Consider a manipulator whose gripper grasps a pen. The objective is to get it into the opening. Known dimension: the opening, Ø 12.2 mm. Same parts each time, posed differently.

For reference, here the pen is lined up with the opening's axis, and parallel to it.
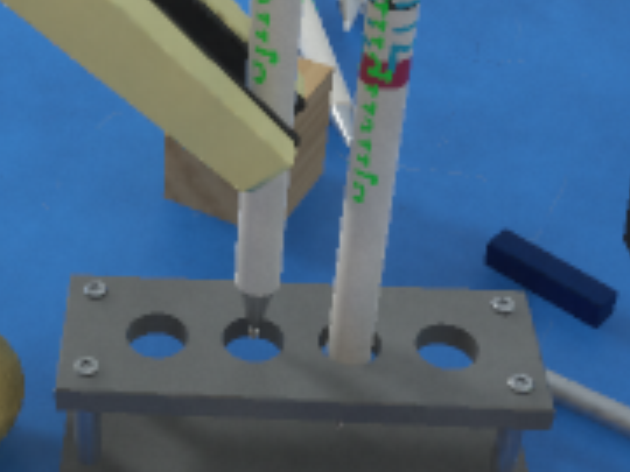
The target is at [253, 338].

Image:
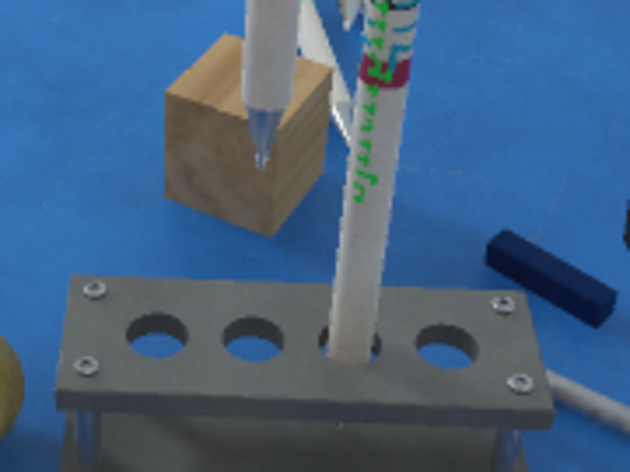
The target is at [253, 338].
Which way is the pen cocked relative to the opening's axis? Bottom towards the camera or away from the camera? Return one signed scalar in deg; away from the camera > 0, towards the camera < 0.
0

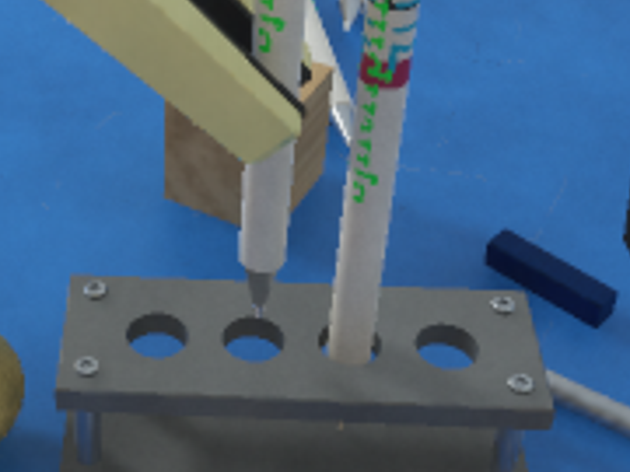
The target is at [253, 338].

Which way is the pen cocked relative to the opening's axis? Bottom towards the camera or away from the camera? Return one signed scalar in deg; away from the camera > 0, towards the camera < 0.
0

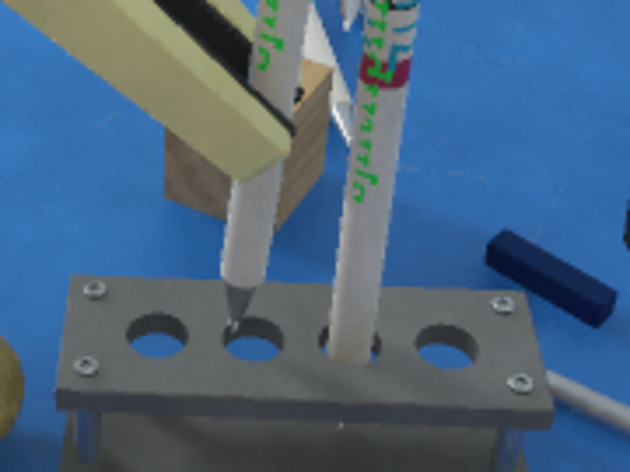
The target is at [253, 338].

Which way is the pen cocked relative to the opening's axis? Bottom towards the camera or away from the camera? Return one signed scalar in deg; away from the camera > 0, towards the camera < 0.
-2

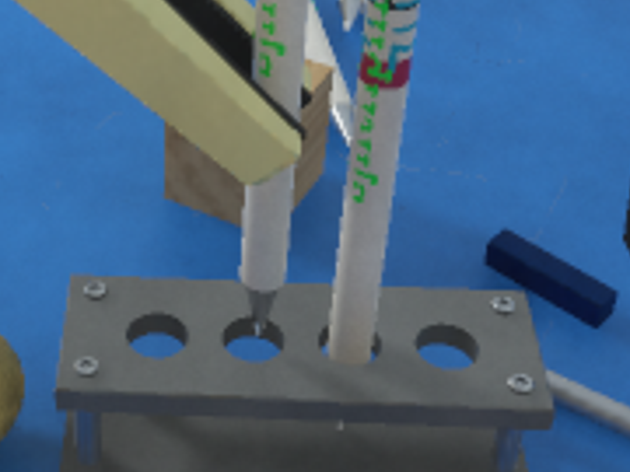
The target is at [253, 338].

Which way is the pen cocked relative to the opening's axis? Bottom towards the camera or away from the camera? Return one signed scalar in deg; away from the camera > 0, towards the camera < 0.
0

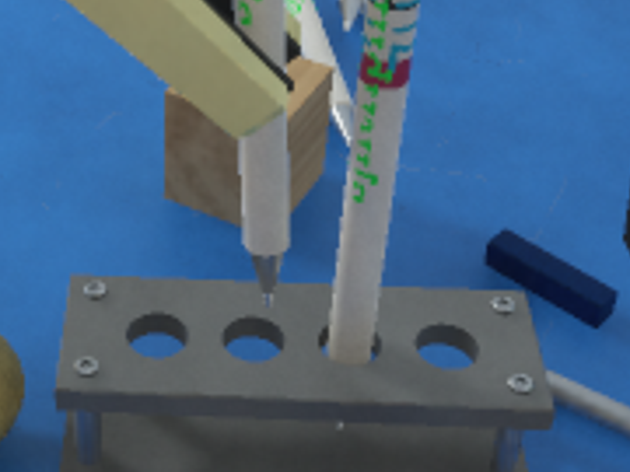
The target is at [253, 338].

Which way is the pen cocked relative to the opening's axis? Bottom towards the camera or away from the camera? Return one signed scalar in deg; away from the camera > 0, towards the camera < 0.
-3

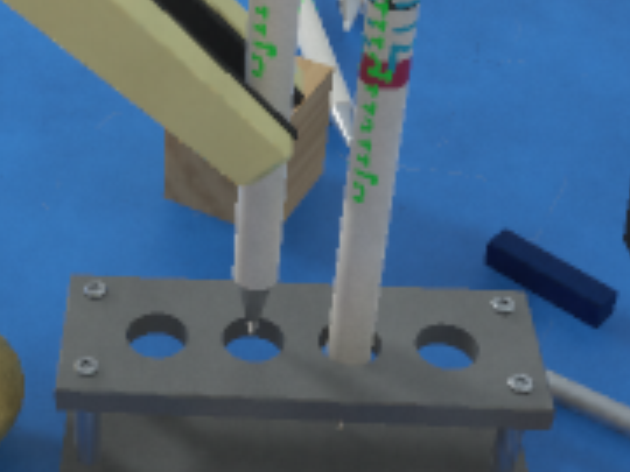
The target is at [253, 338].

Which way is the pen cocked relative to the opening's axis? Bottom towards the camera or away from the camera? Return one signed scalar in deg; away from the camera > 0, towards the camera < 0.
0

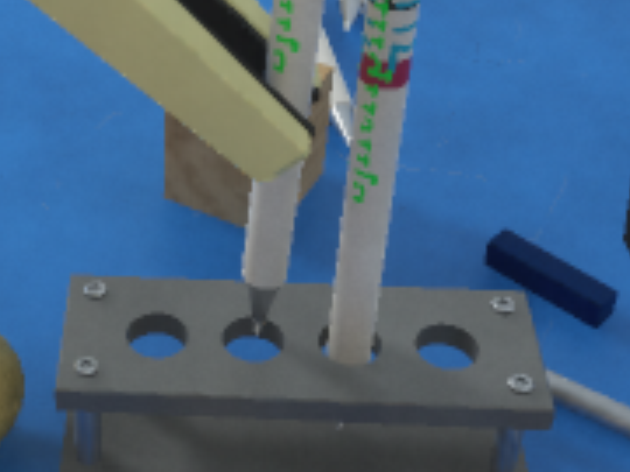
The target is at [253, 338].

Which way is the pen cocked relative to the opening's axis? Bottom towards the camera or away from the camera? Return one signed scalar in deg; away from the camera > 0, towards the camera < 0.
-2
